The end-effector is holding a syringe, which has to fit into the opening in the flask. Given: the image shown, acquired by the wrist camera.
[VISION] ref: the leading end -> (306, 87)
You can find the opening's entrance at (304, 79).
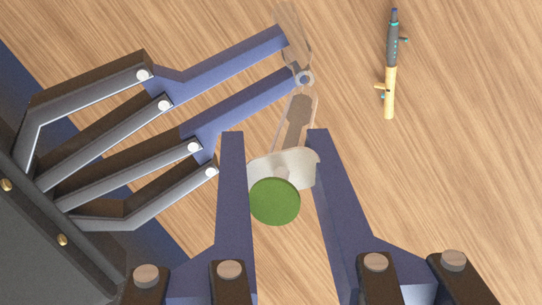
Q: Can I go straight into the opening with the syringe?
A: No. Swing the syringe's tail end 10° to the right and 13° further from the camera, pivoting on its leading end. Shift the syringe 1.2 mm nearer to the camera. Then slide it straight in.
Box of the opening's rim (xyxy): [299, 74, 310, 84]
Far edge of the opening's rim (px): (306, 84)
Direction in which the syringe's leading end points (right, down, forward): [0.15, -0.42, 0.90]
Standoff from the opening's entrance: 4.2 mm
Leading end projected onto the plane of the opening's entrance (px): (304, 82)
